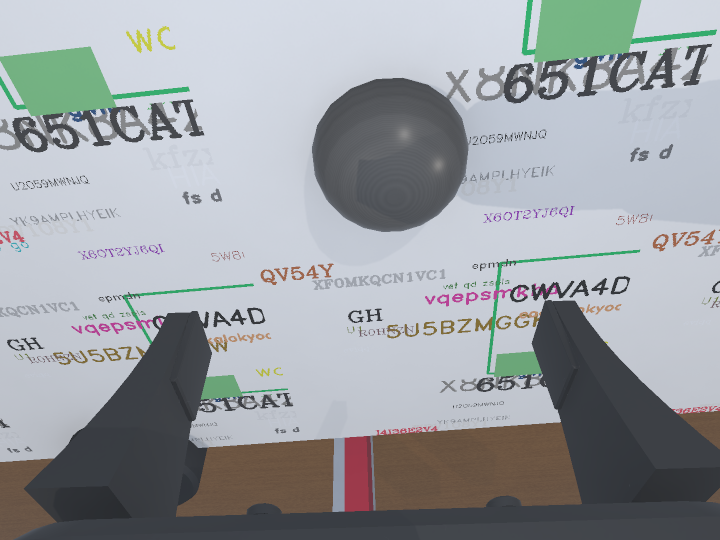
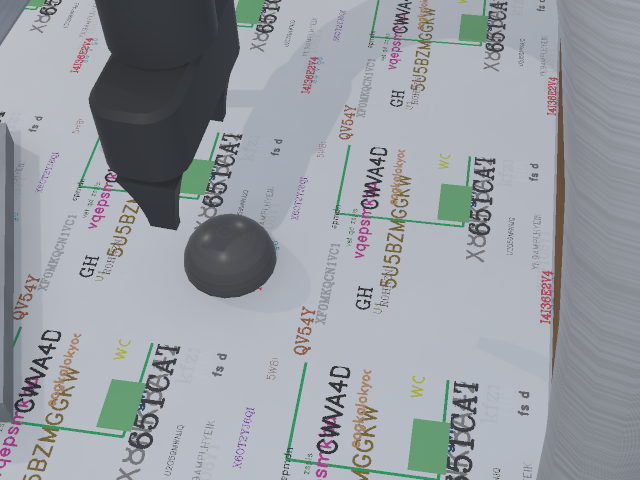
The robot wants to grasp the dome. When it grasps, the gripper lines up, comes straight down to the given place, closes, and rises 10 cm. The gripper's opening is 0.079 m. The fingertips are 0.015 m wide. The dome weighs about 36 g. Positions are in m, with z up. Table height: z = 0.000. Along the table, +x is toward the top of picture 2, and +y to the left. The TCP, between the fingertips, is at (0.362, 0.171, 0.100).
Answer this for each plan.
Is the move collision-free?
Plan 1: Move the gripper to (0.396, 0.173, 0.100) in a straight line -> Yes.
